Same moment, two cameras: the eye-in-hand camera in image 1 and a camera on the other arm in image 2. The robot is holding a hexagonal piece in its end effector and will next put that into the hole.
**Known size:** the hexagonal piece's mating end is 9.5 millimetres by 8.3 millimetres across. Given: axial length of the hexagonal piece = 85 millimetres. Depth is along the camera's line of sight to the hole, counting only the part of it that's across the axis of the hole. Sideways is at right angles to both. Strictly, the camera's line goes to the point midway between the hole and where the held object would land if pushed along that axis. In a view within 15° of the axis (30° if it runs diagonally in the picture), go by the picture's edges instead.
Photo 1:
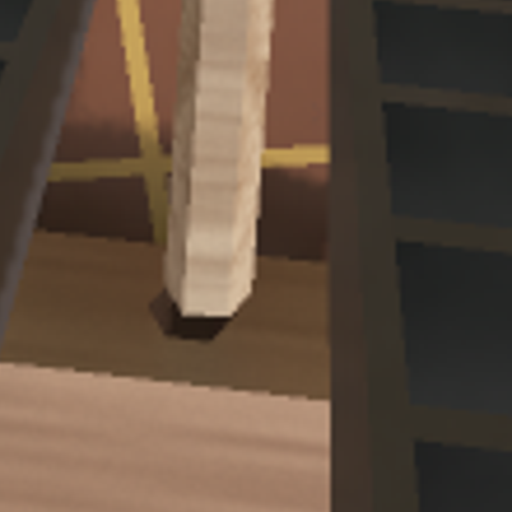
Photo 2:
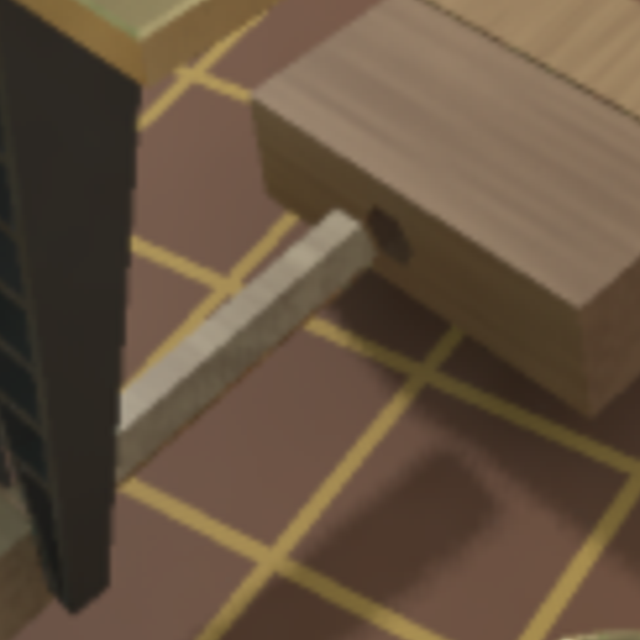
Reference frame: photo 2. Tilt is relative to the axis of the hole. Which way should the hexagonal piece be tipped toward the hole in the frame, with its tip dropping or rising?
dropping
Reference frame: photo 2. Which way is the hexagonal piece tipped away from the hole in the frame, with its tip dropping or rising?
rising
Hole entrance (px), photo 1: [191, 309]
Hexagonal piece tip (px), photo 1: [207, 288]
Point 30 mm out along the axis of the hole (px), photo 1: [212, 73]
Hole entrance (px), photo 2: [389, 236]
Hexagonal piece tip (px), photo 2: [353, 238]
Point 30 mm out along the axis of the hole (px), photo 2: [227, 362]
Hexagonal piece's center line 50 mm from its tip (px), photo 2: [75, 479]
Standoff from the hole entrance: 5 mm
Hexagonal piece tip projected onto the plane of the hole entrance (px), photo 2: [379, 218]
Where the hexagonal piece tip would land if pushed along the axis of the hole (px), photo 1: [204, 327]
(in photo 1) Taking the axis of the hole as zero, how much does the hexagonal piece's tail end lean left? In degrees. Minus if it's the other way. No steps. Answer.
1
